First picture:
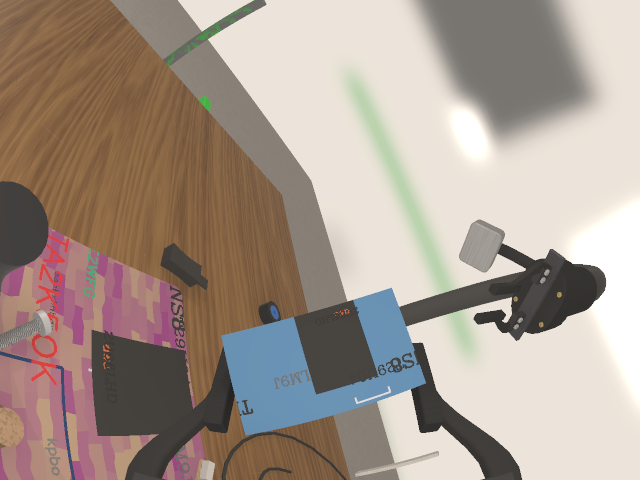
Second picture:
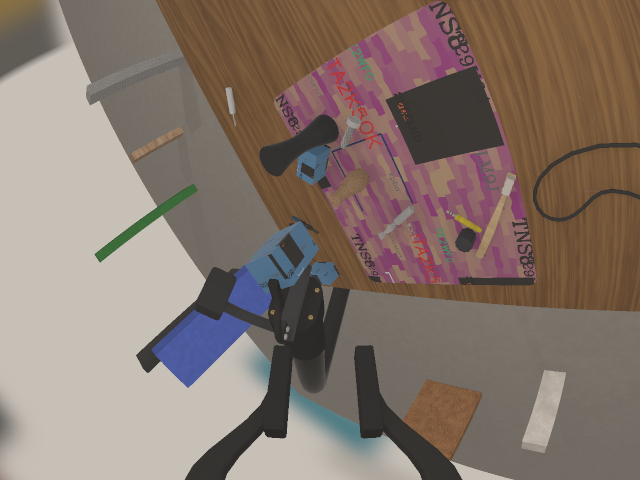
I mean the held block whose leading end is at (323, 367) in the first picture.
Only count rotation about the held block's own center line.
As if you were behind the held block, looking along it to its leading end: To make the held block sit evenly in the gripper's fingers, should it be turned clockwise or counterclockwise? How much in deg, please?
16 degrees clockwise
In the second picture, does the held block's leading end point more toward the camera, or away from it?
toward
